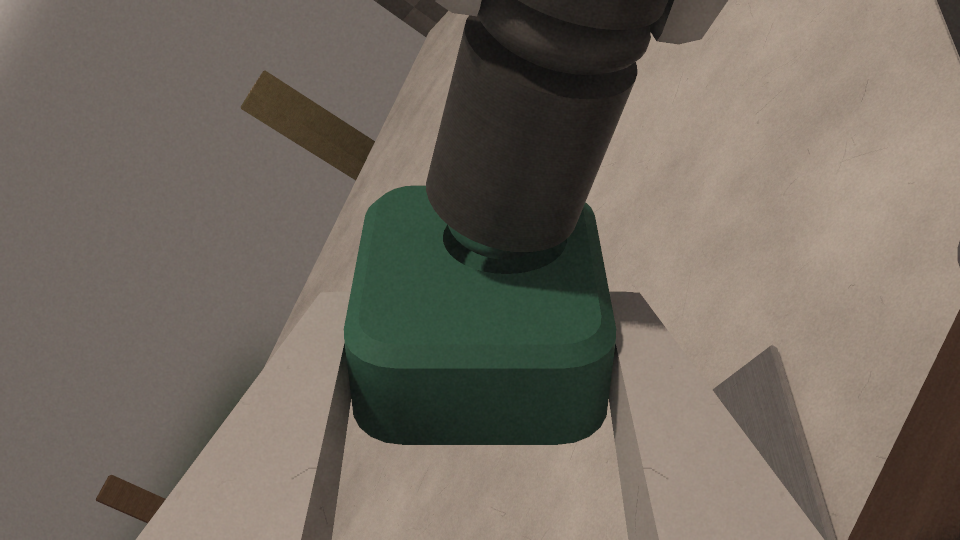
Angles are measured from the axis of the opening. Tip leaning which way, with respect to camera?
Away from the camera.
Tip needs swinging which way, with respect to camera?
Toward the camera.
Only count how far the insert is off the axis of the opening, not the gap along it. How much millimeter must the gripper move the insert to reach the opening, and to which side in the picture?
2 mm to the right
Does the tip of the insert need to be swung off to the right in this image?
Yes.
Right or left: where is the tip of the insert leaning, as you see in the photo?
left
